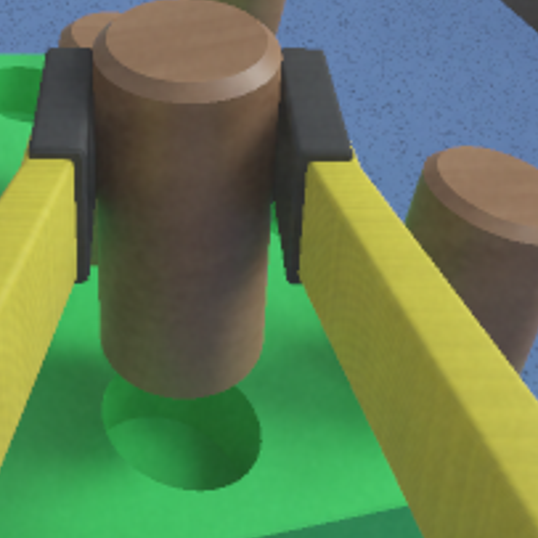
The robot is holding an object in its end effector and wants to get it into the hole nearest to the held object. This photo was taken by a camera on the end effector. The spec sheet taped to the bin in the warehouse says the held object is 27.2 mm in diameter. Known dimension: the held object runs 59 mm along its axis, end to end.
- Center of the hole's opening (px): [181, 419]
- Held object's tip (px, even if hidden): [181, 338]
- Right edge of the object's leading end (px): [249, 352]
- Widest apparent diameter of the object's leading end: 139 px
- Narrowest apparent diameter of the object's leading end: 109 px
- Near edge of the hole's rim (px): [165, 485]
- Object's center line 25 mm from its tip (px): [183, 221]
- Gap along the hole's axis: 14 mm
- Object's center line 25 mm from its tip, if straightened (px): [213, 215]
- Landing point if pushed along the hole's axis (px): [164, 401]

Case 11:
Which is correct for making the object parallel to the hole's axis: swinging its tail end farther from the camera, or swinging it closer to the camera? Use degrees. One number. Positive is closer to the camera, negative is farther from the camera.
-7

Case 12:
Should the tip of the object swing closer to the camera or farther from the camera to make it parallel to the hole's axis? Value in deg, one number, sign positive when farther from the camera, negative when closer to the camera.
-7

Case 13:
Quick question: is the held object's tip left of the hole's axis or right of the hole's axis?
Left

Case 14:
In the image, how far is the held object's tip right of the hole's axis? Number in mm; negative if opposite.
-4

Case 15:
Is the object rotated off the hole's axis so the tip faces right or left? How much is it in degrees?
10° right

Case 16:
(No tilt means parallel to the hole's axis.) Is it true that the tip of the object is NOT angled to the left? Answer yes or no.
yes

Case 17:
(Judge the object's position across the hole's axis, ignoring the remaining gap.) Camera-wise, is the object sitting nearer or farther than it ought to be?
farther
